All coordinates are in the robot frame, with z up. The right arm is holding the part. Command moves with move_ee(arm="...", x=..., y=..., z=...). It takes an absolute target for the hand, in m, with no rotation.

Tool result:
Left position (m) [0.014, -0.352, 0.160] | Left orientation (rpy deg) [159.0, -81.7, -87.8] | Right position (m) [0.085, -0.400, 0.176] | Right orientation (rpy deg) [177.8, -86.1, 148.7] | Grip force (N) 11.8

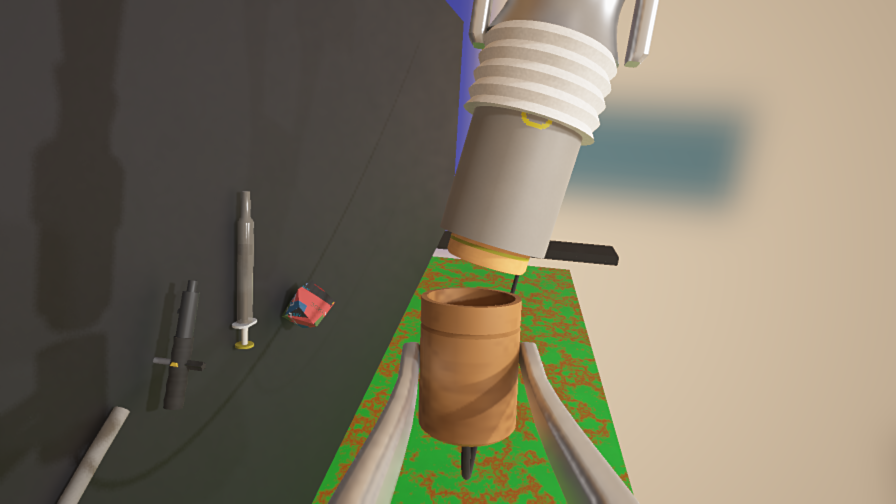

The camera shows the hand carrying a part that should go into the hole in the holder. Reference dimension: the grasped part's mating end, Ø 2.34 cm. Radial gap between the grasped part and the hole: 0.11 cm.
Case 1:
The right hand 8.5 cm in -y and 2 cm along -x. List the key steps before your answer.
Now at [0.085, -0.400, 0.176]
Move by [-0.020, -0.085, 0.000]
x: 0.085 - 0.020 = 0.065
y: -0.400 - 0.085 = -0.485
z: 0.176 + 0.000 = 0.176
So: move_ee(arm="right", x=0.065, y=-0.485, z=0.176)
